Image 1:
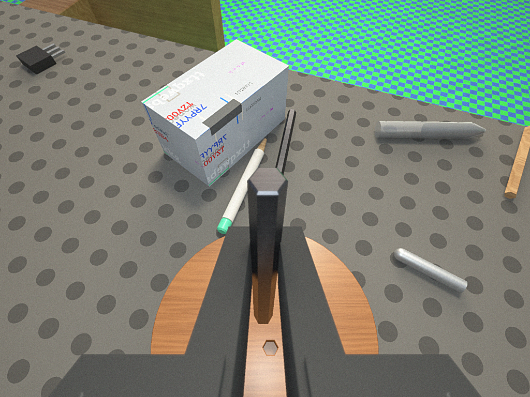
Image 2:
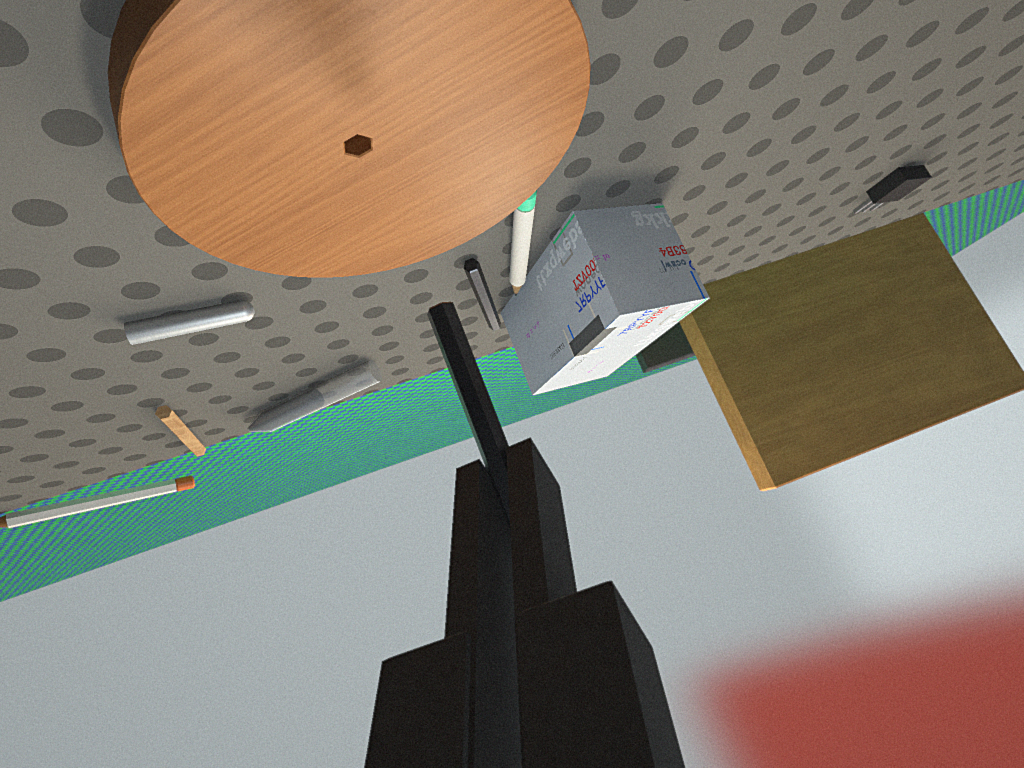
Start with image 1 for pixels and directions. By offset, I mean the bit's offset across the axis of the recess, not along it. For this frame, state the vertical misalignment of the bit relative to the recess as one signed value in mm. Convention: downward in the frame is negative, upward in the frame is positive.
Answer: +7.6 mm

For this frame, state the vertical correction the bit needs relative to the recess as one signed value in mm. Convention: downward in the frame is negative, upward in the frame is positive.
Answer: -7.6 mm

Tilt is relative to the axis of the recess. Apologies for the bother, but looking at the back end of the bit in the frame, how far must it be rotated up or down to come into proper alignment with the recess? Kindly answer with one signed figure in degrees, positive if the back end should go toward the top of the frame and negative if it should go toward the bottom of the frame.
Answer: -7°

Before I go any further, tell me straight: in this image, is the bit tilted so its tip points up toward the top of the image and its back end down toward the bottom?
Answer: No

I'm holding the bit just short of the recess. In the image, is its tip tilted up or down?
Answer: Down

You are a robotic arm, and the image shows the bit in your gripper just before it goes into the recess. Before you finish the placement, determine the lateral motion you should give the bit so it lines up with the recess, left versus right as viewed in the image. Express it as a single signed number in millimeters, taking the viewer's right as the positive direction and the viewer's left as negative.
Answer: +3.4 mm
